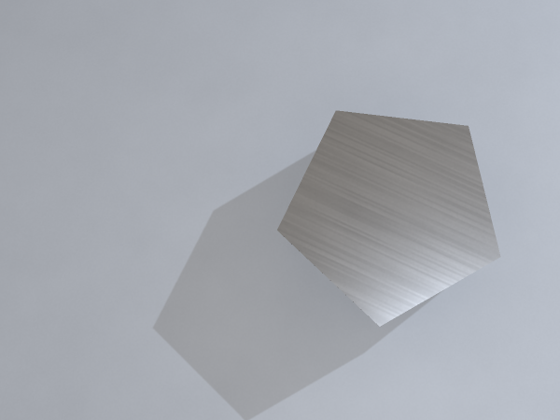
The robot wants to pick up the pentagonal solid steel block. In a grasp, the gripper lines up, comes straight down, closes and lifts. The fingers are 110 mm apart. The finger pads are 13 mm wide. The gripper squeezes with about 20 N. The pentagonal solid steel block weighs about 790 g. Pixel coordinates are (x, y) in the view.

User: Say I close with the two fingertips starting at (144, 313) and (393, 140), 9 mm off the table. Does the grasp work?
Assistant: No
